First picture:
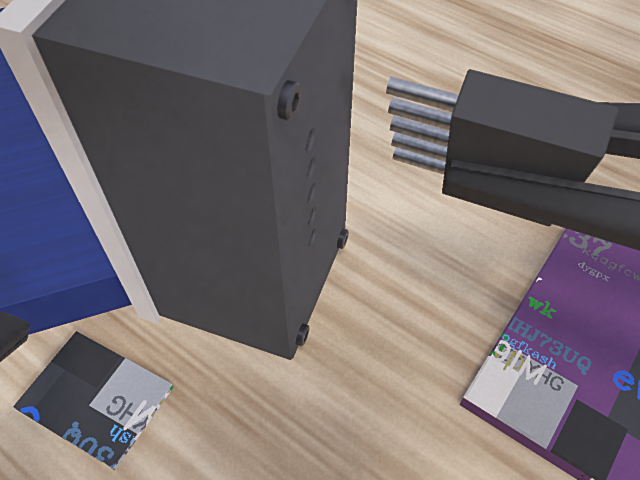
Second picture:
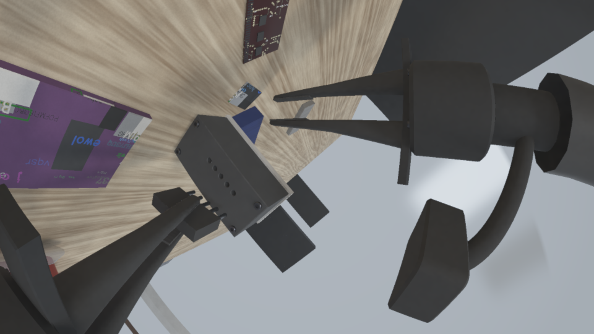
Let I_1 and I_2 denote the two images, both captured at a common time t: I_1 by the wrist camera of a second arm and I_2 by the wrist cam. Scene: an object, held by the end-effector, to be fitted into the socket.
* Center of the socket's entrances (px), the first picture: (311, 194)
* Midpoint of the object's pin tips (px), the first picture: (392, 123)
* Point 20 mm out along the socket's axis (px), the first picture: (403, 220)
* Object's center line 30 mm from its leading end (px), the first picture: (540, 165)
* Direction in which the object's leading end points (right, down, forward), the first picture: [-0.92, -0.32, 0.22]
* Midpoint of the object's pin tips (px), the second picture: (208, 203)
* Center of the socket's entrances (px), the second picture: (220, 176)
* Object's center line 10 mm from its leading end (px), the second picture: (200, 206)
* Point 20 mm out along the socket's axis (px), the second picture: (202, 181)
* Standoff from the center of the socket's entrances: 12.2 mm
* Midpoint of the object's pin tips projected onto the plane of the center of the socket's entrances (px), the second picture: (219, 199)
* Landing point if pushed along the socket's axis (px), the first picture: (335, 108)
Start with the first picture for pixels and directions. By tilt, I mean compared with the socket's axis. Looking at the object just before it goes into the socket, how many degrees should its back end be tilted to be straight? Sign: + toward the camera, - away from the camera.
-2°
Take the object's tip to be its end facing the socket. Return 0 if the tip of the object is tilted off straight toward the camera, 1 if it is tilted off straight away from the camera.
1
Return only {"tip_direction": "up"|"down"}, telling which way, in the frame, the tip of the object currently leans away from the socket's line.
{"tip_direction": "up"}
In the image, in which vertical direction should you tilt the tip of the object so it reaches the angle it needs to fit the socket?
Down
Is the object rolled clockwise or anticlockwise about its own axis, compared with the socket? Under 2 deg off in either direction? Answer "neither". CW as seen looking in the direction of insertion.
Anticlockwise
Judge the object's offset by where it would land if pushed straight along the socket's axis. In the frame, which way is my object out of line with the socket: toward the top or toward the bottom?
top
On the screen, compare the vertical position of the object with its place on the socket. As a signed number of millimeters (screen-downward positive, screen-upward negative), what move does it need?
+18.3 mm
